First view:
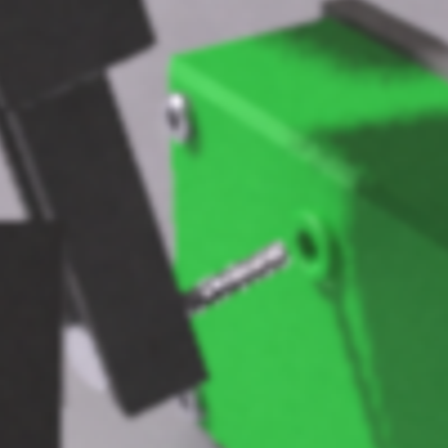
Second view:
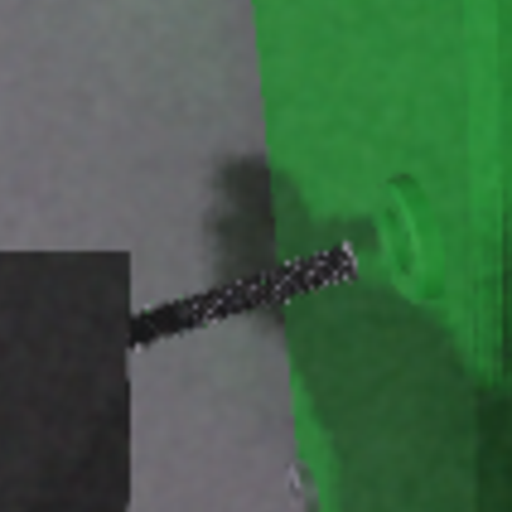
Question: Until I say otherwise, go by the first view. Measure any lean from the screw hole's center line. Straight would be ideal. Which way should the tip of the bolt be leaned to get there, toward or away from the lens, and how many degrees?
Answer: Toward the lens, 4.5°

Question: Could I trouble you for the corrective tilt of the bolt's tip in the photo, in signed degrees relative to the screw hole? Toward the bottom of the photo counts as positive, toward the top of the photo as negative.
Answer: +10.2°
